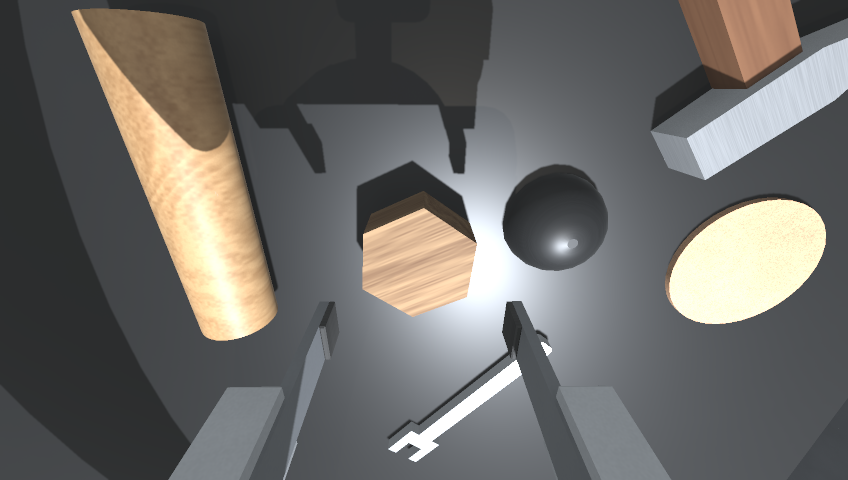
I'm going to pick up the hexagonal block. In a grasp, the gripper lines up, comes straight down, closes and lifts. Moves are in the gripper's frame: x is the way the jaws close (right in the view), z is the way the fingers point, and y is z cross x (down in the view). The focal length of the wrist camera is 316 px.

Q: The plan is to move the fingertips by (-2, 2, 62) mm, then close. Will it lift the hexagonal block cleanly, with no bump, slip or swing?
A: Yes.

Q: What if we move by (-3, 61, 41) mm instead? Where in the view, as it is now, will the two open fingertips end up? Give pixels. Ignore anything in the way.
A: (361, 353) and (471, 353)

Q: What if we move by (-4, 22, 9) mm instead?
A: (338, 342) and (483, 342)
